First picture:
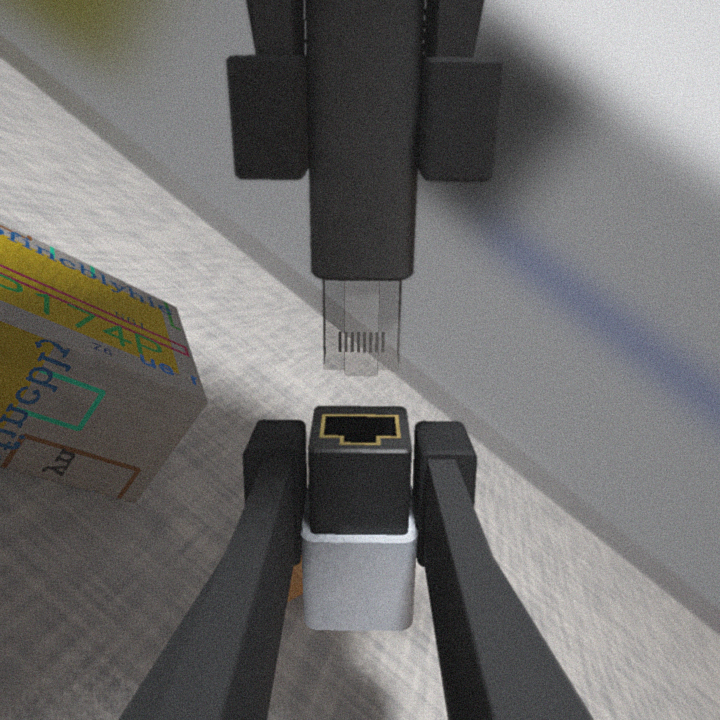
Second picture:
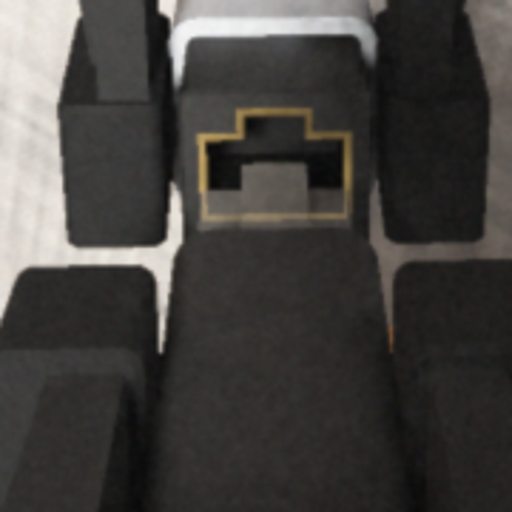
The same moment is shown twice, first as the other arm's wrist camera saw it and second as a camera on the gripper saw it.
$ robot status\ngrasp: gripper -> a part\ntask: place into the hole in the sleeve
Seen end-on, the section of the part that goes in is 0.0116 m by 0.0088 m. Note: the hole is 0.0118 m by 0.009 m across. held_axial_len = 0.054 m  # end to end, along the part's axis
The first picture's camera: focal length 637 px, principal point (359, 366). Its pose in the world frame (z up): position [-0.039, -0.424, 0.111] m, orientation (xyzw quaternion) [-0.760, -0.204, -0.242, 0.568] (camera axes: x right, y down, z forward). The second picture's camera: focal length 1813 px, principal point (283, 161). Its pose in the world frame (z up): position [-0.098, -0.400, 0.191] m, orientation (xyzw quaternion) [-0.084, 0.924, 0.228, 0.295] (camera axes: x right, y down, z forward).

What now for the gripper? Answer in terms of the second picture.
It's lined up and straight, so guide it straight in.
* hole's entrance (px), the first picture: (360, 426)
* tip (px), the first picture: (361, 362)
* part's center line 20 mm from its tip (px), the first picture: (362, 236)
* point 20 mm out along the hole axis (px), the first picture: (361, 310)
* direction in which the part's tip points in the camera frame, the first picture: [-0.01, 0.92, 0.39]
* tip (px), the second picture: (274, 227)
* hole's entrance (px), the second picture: (275, 176)
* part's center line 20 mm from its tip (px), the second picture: (276, 338)
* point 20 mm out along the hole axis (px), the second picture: (276, 272)
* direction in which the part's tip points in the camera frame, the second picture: [-0.01, -0.36, 0.93]
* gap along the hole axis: 11.4 mm
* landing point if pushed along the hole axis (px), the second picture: (274, 175)
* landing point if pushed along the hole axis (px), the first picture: (360, 426)
